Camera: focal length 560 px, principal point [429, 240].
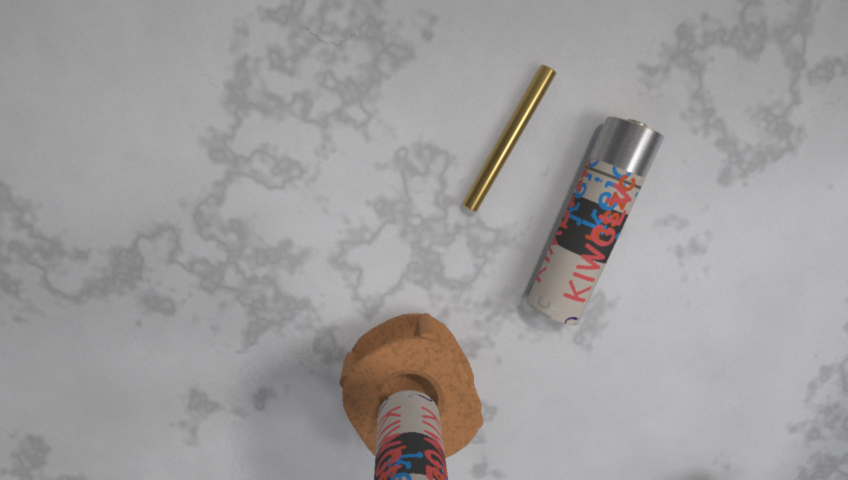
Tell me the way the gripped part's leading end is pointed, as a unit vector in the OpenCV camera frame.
[-0.06, -0.23, 0.97]
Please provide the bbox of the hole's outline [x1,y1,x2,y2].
[379, 375, 438, 428]
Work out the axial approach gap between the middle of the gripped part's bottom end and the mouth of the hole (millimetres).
10.9 mm
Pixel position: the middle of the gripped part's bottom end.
[408, 417]
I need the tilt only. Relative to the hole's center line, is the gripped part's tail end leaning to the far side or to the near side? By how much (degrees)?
near side, 1°
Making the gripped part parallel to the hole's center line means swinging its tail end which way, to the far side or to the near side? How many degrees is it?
far side, 1°
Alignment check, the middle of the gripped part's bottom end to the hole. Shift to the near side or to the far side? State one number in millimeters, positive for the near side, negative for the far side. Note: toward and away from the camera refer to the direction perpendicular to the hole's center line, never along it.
-1.3
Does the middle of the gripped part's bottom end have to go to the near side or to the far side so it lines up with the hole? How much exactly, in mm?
far side, 1.3 mm
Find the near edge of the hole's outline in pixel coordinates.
[408, 375]
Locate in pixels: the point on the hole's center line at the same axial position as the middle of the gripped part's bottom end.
[409, 421]
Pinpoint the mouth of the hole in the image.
[408, 402]
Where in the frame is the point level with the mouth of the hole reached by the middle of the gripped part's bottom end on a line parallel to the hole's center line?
[408, 398]
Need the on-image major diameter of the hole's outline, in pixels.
59 px
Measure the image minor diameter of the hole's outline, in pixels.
53 px
